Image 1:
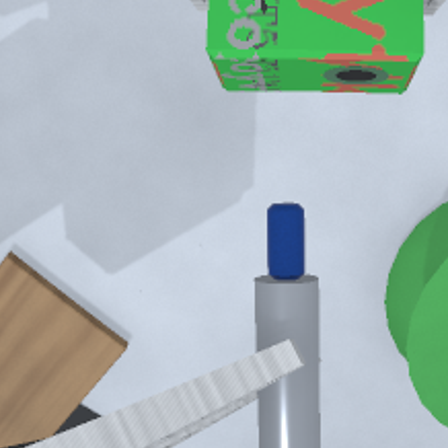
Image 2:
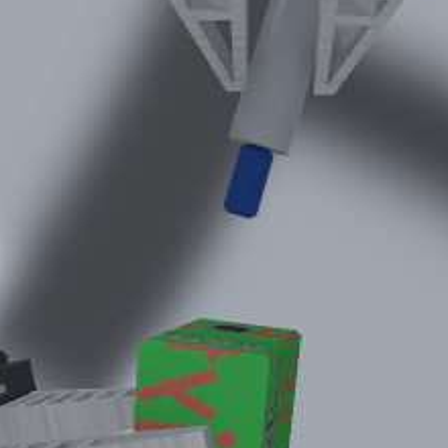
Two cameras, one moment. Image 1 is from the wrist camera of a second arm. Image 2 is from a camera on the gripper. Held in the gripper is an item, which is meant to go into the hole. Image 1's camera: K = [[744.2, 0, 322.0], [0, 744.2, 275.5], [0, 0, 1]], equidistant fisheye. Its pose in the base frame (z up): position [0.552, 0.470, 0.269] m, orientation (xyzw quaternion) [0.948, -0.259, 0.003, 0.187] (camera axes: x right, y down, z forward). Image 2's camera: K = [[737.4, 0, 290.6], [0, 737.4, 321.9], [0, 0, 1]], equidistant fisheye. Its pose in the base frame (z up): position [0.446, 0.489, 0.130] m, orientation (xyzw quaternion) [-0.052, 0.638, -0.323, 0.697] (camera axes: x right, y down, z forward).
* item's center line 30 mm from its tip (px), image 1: (288, 401)
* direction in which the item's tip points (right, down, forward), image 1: [-0.01, -0.99, -0.16]
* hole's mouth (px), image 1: (356, 75)
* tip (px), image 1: (285, 203)
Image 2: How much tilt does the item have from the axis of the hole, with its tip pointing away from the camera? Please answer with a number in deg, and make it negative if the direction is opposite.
1
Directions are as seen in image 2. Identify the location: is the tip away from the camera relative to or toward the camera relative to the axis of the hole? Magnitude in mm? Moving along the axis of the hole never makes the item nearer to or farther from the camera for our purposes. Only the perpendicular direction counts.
toward, 10.1 mm
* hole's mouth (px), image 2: (231, 328)
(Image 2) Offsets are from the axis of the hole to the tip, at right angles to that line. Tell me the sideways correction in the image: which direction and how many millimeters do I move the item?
Right, 0.7 mm
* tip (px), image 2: (238, 215)
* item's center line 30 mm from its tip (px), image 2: (292, 31)
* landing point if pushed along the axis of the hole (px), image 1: (288, 77)
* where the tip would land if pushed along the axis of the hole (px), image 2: (226, 338)
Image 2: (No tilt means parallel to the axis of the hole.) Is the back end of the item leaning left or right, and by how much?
Right, 10°
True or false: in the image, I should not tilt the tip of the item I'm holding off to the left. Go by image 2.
True
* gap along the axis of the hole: 19.0 mm
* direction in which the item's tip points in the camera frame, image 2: [-0.28, 0.95, 0.13]
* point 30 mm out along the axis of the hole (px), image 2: (249, 150)
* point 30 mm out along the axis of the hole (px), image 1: (353, 280)
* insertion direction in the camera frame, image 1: [0.02, -1.00, 0.02]
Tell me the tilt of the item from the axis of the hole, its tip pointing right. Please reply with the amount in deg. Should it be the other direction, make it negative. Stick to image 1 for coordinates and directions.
-1
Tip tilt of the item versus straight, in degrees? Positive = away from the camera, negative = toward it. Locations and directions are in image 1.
-10°
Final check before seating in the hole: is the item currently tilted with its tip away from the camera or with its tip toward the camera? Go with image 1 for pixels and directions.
It is tilted with its tip 10° toward the camera.
